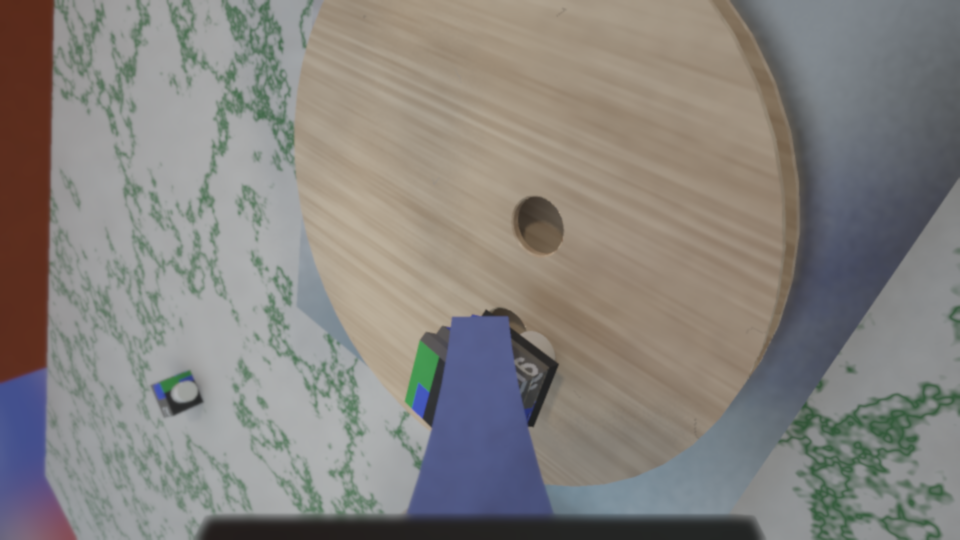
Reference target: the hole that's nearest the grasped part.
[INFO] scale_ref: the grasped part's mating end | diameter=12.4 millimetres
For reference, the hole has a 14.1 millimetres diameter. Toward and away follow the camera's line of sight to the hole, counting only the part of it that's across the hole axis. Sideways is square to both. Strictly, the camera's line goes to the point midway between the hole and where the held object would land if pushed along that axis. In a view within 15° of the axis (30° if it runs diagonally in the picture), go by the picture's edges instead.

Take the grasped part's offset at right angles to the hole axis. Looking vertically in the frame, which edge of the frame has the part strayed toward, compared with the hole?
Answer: The bottom edge

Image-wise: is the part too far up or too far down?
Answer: Too far down

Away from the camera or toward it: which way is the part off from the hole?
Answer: toward

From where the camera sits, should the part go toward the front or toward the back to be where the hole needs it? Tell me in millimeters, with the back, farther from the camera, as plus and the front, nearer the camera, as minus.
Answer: +6.3 mm

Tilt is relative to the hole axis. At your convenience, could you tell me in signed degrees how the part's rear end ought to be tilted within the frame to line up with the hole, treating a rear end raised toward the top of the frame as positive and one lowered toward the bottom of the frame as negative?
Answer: -5°

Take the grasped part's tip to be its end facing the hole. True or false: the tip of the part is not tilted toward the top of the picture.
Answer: True

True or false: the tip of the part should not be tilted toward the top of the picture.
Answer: False
